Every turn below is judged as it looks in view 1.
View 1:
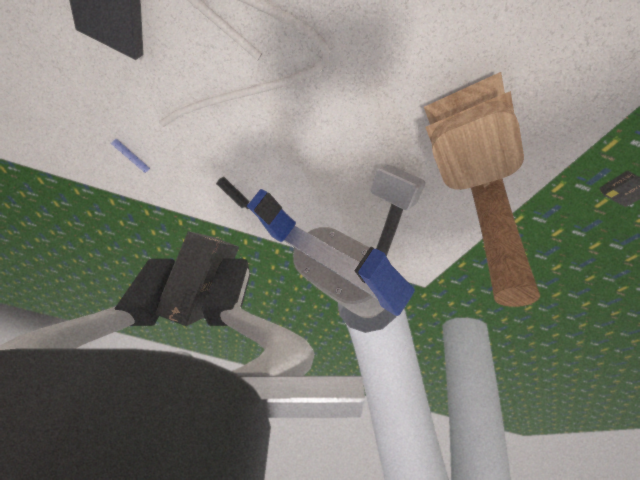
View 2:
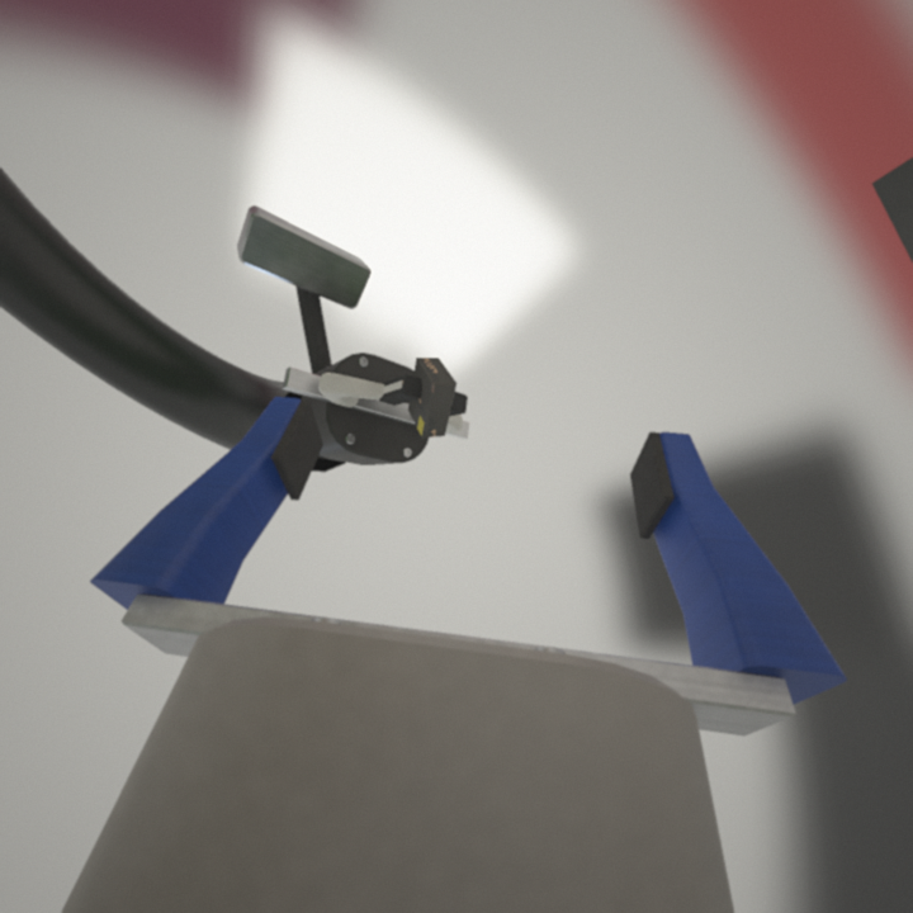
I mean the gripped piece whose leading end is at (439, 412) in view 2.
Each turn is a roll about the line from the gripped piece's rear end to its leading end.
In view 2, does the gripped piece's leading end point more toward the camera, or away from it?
Toward

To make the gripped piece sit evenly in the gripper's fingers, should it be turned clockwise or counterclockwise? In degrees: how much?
20 degrees counterclockwise
